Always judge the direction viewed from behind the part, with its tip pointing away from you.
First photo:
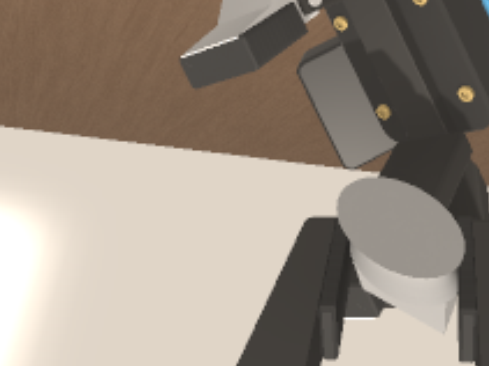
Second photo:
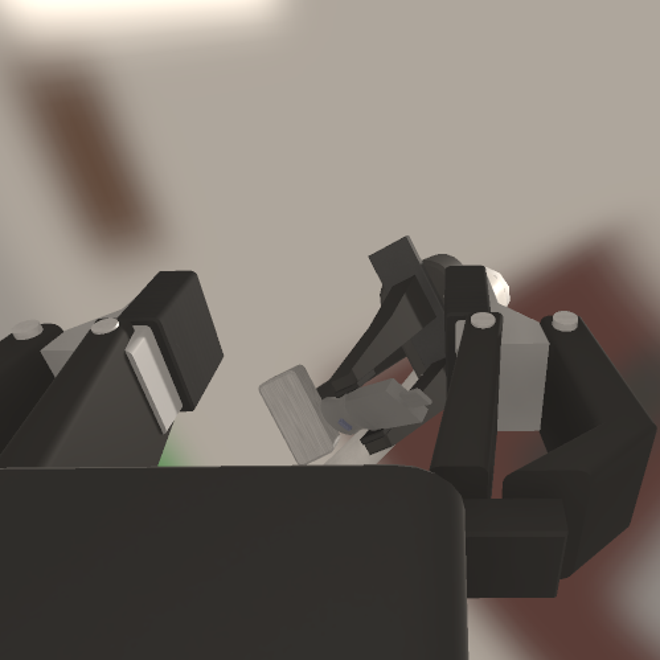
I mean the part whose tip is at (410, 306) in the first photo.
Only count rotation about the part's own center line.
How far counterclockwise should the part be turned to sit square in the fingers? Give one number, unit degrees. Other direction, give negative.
24

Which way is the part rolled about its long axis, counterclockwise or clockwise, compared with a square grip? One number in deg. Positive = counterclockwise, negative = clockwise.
-24
